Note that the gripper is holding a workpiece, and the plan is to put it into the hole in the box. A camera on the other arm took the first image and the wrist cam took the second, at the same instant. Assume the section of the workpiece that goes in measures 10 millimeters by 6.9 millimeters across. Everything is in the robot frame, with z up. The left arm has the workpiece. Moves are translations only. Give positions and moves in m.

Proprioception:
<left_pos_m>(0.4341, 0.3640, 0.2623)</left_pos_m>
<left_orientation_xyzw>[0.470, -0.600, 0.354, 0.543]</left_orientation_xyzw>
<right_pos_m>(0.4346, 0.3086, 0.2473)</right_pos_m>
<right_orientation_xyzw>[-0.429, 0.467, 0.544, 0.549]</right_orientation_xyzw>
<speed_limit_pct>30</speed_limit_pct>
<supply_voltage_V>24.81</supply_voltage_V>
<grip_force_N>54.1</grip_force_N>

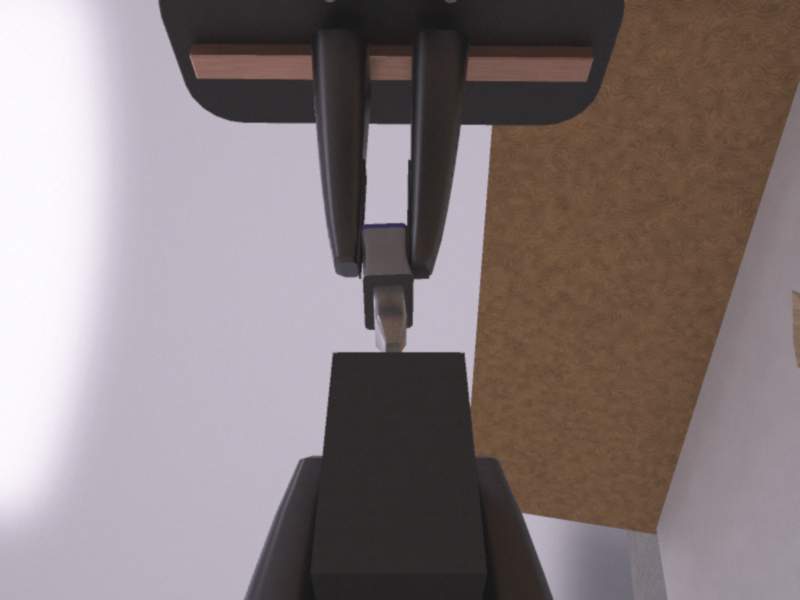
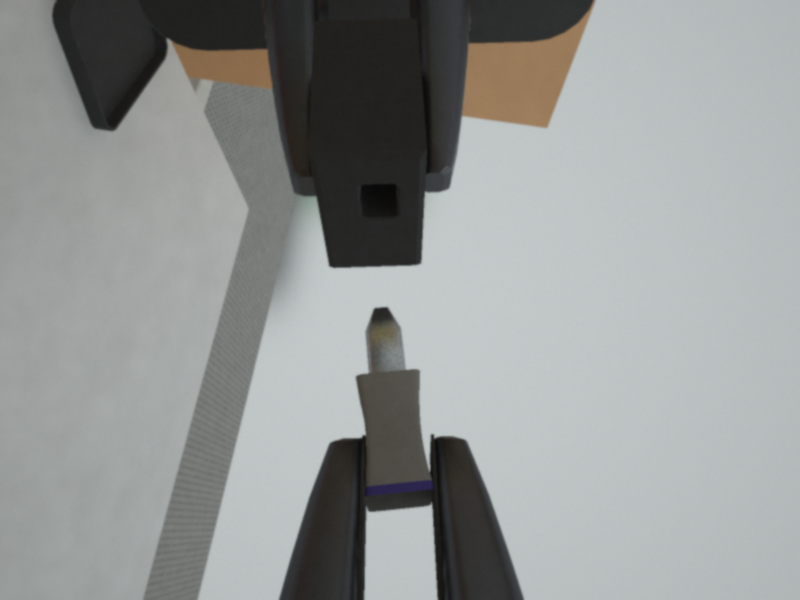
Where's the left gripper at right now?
(0.4341, 0.3640, 0.2623)
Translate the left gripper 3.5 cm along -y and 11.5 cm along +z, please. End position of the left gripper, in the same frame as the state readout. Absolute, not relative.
(0.4341, 0.3290, 0.3773)
